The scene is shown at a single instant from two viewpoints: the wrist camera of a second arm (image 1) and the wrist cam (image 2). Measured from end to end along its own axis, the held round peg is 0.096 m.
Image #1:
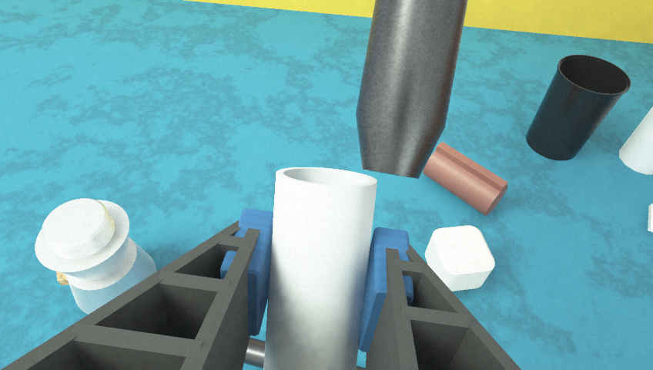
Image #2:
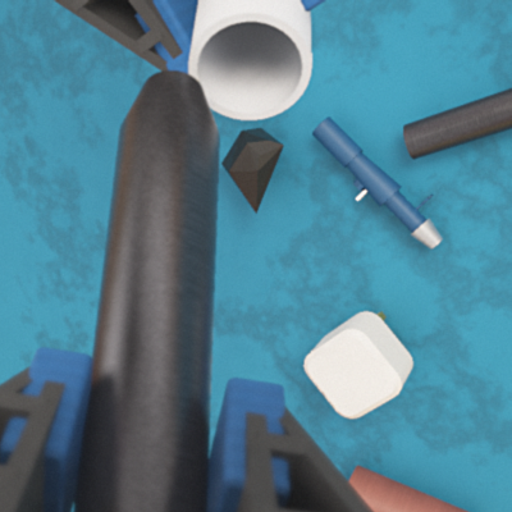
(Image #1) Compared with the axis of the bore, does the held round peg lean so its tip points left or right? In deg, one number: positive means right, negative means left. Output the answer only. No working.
-4
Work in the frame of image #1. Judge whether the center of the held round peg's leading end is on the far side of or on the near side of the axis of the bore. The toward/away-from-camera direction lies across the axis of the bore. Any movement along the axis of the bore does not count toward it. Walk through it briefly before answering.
Image #1: tip at (390, 174), bore at (326, 175)
Image #2: tip at (173, 93), bore at (249, 70)
Let g be the gap along the axis, d the offset away from image #1's camera, and s the offset to the right in image #1
s ≈ 12.3 mm
In image #1 it looks 1.4 mm out along the axis: 0.99 g + 0.17 d - 0.01 s = 1.4
In image #2 it looks -12.8 mm across the axis (right is positive): 0.61 d - 0.79 s = -12.8
Solving: g = 2.4 mm, d = -5.1 mm
=> Near side
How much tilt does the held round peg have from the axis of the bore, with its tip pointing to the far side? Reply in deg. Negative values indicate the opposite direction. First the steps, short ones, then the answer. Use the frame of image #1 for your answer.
If it were straight, the held round peg would be seen about 81° from end-on
It's seen about 91° from end-on
Its rear end leans 91 - 81 = 10° to the far side, so its tip points to the near side
=> -10
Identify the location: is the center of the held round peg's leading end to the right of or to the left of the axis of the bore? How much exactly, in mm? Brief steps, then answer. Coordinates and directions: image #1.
Tip at (390, 174), bore at (326, 175)
Gap along the axis ≈ 2.5 mm
Pushed straight in, it lands at (388, 186)
Its miss has a component of 62.6 px right
Scale that way ≈ 5.08 px/mm
Offset = 62.6 / 5.08 = 12.3 mm
=> 12.3 mm right
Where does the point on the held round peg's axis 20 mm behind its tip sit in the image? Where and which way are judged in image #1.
(408, 68)
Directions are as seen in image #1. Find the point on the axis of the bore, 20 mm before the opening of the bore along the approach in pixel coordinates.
(335, 74)
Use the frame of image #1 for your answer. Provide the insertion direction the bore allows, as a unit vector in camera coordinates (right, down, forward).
[-0.09, 0.98, 0.19]
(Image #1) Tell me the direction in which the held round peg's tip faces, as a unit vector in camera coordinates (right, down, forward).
[-0.17, 0.98, 0.04]
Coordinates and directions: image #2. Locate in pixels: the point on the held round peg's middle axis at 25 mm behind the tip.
(163, 214)
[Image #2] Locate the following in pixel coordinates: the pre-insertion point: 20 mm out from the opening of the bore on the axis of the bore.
(243, 148)
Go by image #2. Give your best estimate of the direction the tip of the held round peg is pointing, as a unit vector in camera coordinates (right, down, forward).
[0.06, -0.89, 0.45]
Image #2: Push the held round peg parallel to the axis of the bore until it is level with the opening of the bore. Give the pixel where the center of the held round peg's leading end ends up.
(174, 85)
